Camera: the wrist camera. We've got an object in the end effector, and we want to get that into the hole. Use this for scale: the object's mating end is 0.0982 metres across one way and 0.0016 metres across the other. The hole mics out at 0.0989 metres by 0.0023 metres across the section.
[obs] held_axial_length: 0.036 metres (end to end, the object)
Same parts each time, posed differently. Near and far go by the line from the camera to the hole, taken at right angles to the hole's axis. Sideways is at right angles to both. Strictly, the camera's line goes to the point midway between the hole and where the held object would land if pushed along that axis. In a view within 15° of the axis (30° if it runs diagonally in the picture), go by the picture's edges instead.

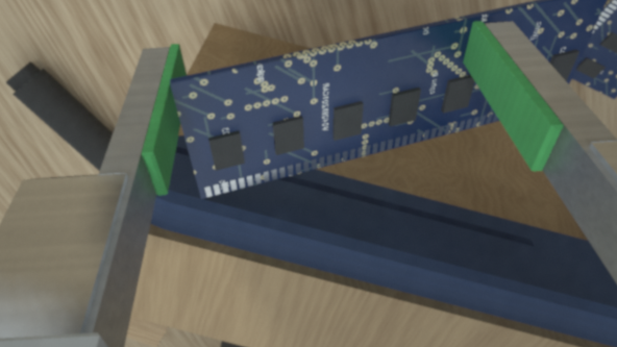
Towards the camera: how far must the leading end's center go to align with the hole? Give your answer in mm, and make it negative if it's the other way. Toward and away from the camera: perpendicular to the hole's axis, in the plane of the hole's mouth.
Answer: 4.9

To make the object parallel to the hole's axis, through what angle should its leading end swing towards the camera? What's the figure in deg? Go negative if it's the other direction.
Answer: 14

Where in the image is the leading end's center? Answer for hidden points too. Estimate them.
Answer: (391, 147)

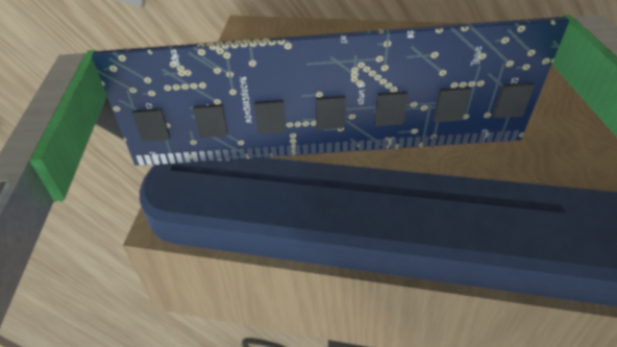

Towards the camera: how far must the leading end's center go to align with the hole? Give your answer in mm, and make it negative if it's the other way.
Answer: 3.7

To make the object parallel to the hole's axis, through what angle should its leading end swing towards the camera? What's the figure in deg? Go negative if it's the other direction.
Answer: 0

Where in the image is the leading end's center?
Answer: (325, 151)

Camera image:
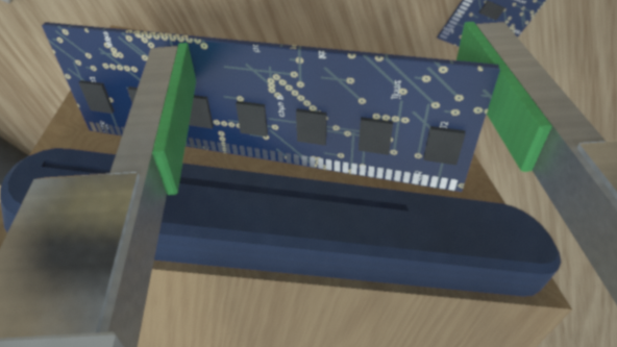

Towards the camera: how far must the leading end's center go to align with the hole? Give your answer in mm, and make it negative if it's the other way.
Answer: 0.7

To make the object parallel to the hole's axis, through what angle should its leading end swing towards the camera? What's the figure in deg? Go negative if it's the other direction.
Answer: 9

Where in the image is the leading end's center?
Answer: (255, 156)

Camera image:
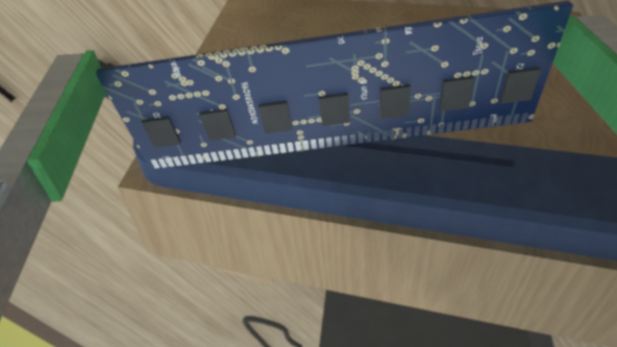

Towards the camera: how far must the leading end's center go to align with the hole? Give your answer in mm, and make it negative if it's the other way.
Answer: -7.5

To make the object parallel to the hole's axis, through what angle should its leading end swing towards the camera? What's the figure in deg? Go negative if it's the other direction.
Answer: 4

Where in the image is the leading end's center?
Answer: (333, 144)

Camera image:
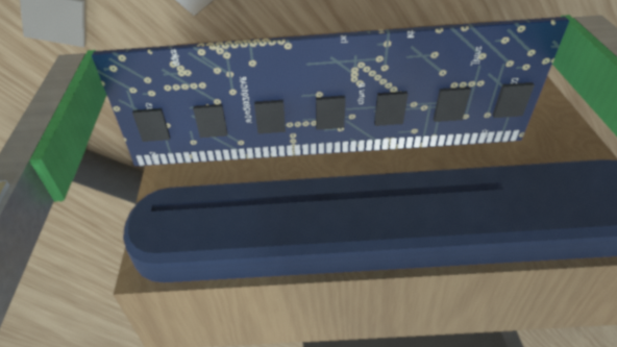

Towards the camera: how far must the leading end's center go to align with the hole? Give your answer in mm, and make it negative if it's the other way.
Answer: 0.0

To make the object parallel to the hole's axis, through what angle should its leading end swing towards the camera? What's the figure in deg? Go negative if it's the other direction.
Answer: 0

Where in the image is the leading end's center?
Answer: (325, 151)

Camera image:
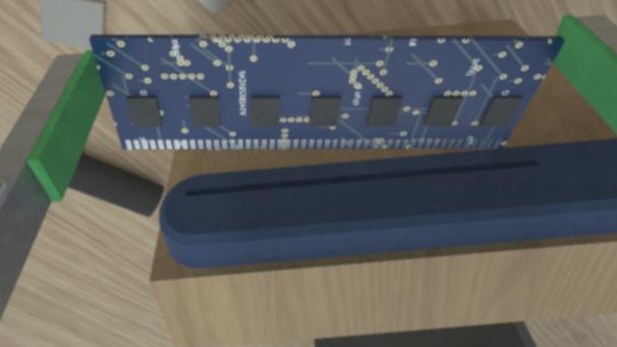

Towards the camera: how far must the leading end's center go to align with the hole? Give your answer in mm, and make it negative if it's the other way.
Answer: -4.2

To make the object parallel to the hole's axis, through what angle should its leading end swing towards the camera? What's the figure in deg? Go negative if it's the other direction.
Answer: 6

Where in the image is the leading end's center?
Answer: (314, 147)

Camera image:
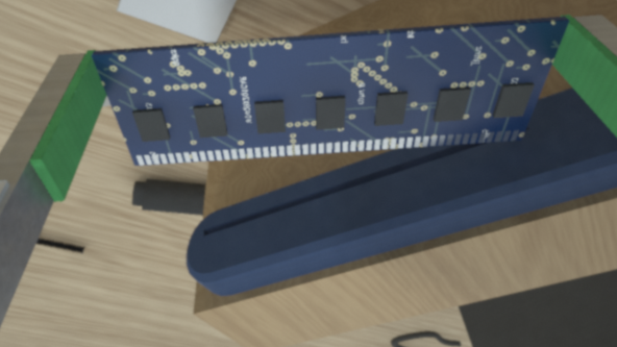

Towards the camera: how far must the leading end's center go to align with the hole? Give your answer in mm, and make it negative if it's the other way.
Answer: -3.5

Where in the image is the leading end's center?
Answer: (325, 151)

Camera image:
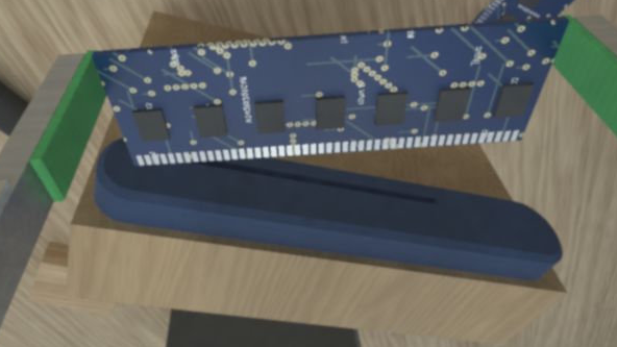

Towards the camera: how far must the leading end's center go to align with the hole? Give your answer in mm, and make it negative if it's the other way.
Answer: -9.9

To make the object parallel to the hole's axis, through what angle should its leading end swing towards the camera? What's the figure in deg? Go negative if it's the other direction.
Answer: 11

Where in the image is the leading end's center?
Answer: (325, 151)
